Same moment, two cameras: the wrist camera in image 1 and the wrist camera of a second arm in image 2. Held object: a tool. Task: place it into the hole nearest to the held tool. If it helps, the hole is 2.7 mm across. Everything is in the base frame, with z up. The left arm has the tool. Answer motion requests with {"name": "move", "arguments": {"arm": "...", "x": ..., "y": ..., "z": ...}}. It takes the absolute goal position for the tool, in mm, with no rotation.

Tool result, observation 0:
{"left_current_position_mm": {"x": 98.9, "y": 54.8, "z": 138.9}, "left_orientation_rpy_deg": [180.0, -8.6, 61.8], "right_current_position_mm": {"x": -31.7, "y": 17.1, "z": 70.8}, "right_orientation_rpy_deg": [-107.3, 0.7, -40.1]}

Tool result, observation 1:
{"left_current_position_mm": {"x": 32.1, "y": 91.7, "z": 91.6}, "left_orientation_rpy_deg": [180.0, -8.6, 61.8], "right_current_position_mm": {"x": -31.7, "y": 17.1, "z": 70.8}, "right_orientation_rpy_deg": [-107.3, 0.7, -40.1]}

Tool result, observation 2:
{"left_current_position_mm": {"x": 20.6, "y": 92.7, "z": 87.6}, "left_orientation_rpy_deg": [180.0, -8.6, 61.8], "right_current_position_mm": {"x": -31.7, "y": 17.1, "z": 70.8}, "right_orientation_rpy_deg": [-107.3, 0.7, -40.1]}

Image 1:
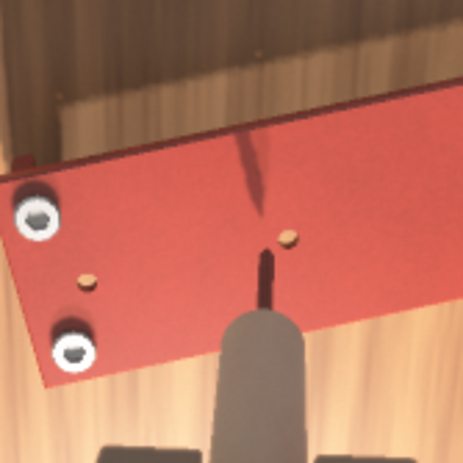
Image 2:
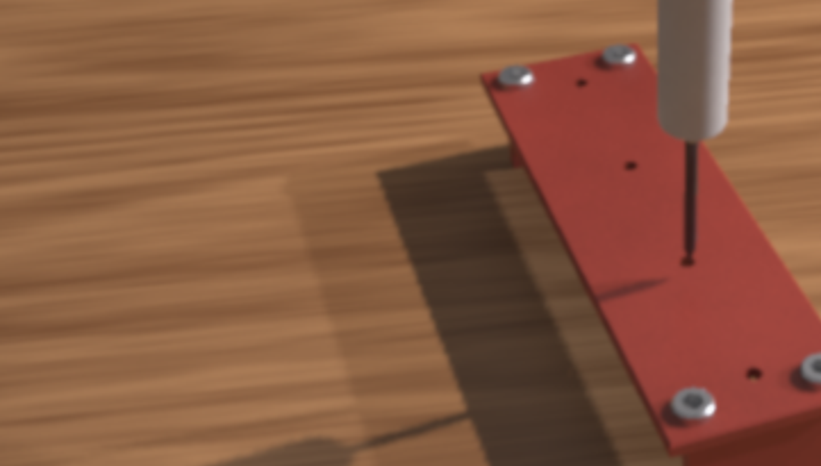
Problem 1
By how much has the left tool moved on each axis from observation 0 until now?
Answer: {"x": -78.3, "y": 37.9, "z": -51.3}

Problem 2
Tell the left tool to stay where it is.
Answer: {"name": "move", "arguments": {"arm": "left", "x": 20.6, "y": 92.7, "z": 87.6}}
